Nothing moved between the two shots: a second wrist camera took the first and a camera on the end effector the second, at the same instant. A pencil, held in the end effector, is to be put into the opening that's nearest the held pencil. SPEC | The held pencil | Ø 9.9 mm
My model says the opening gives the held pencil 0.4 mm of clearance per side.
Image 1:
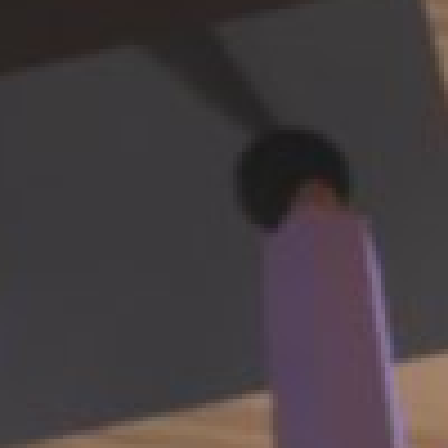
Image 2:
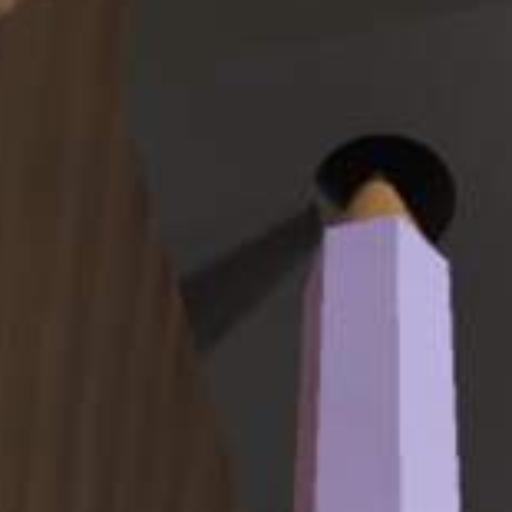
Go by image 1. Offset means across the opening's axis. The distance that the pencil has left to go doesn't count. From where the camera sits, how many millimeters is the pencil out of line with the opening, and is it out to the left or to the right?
1.8 mm, to the right

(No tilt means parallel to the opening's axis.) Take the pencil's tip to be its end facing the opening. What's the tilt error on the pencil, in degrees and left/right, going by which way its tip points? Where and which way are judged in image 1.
3.4° left

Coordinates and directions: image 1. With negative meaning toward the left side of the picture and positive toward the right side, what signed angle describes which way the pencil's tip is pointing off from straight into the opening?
-3.4°

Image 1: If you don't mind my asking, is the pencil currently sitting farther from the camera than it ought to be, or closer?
closer

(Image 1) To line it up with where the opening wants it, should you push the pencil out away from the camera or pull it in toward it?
Push out

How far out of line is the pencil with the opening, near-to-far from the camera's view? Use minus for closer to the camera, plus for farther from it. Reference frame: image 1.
-0.6 mm
